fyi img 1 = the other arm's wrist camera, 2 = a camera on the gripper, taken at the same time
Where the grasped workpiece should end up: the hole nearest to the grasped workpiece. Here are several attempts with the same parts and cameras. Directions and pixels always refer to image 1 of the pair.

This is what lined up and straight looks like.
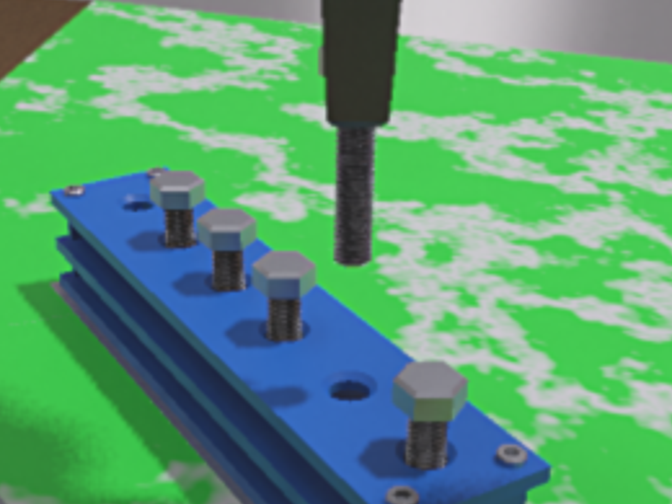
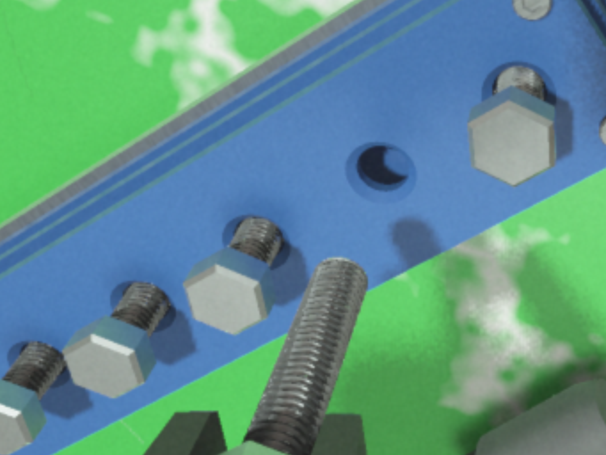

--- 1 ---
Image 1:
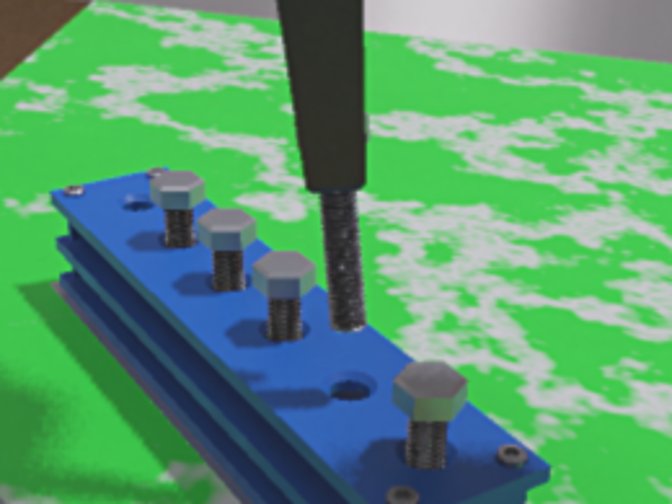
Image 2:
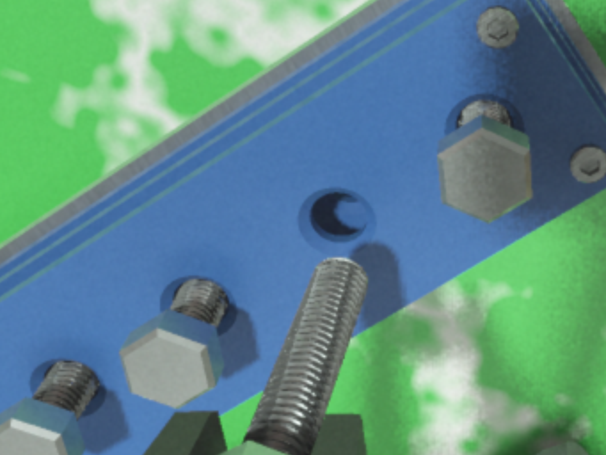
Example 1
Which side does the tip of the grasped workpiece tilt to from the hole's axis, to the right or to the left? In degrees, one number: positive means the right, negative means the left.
6

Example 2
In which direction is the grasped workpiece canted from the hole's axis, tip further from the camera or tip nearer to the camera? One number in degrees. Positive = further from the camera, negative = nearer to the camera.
-6

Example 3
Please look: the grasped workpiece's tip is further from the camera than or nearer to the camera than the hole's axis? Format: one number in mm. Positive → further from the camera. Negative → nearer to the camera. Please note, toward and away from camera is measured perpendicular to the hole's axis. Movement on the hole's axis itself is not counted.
-3

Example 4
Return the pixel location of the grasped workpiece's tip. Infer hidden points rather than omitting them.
x=348, y=325

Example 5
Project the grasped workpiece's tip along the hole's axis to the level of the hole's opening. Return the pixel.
x=346, y=392

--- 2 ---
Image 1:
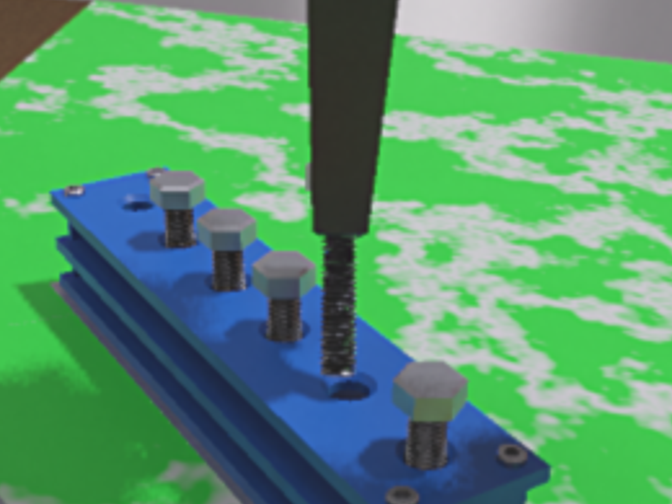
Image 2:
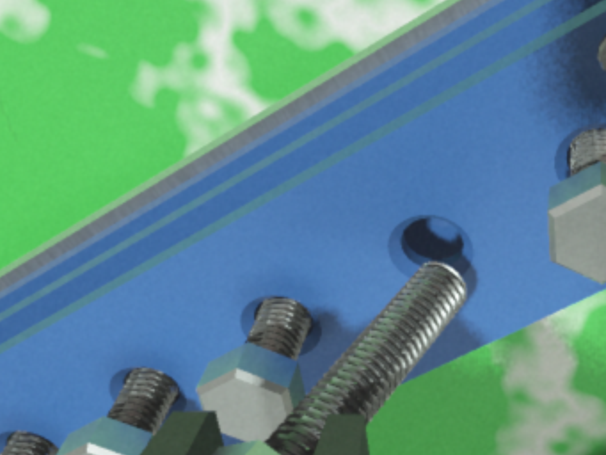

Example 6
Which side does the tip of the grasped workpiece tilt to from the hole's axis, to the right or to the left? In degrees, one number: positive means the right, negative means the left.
1

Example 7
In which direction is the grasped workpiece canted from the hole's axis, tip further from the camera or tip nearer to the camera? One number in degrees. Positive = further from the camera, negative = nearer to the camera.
-21

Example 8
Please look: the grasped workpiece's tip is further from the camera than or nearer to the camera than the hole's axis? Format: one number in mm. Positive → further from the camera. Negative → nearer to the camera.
-2

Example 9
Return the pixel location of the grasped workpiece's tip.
x=338, y=373

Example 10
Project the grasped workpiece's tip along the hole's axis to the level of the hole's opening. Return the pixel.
x=337, y=391
